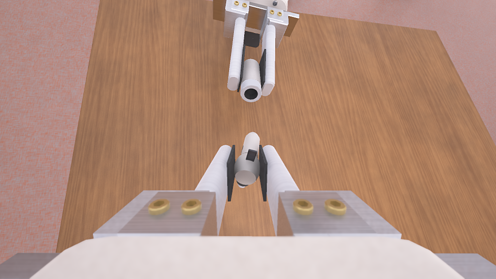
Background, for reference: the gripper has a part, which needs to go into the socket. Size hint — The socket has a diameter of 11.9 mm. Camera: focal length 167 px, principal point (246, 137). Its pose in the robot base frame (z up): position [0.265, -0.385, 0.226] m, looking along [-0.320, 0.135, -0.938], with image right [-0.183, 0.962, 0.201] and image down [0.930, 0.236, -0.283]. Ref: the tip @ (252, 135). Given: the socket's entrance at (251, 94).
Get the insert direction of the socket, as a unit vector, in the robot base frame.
[-0.93, -0.10, -0.36]
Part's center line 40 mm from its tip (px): (247, 167)
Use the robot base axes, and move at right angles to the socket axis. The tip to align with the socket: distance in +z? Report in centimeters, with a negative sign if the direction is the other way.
+2.35
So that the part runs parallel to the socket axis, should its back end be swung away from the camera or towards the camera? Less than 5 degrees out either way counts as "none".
Away
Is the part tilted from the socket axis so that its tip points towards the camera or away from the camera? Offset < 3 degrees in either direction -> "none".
Away
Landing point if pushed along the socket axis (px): (252, 115)
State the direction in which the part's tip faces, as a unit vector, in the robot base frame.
[-0.81, 0.10, -0.58]
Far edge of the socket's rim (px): (251, 99)
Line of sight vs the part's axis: 34 degrees
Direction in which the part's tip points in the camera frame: [0.13, -0.56, 0.82]
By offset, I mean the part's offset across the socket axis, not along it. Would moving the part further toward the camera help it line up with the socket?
Yes
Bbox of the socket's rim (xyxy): [244, 88, 257, 99]
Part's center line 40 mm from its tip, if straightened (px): (254, 177)
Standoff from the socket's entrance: 2.48 cm
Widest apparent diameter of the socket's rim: 14 px
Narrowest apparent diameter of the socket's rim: 11 px
